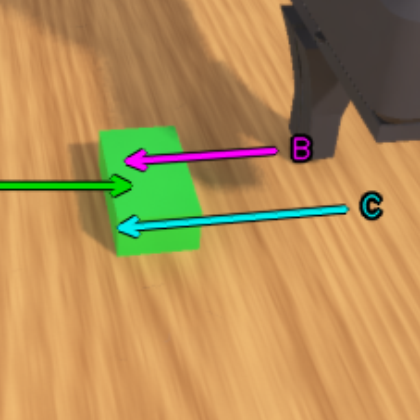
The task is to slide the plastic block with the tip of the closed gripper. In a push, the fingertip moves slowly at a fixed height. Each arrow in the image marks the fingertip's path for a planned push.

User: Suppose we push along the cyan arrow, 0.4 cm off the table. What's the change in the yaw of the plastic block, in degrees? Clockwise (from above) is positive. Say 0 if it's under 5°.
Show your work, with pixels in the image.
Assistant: The push goes from (344, 209) to (121, 227).
In the image, it goes mostly left.
The center of mass is at (147, 188). Projected to the push's height, it's at (147, 195).
The push's line passes below the center of mass.
Pushing left, below the center of mass, turns it clockwise.
Answer: 48
